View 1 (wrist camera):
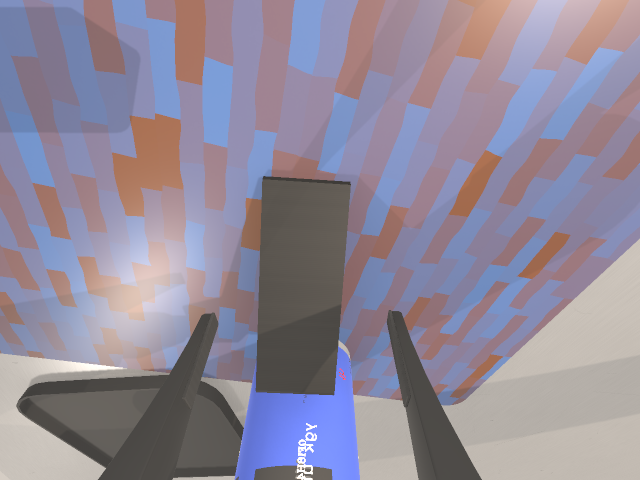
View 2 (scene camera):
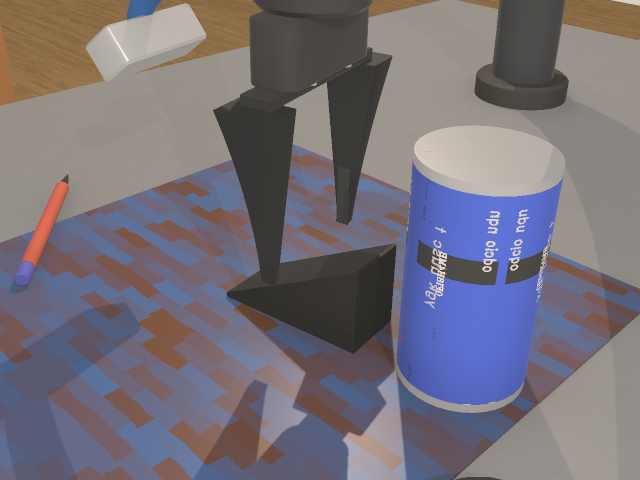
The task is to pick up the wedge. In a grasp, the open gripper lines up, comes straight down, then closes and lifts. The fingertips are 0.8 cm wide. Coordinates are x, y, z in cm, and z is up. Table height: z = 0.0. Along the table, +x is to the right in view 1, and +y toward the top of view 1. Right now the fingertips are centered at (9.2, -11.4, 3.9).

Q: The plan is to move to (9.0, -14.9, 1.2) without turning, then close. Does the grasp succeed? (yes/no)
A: yes
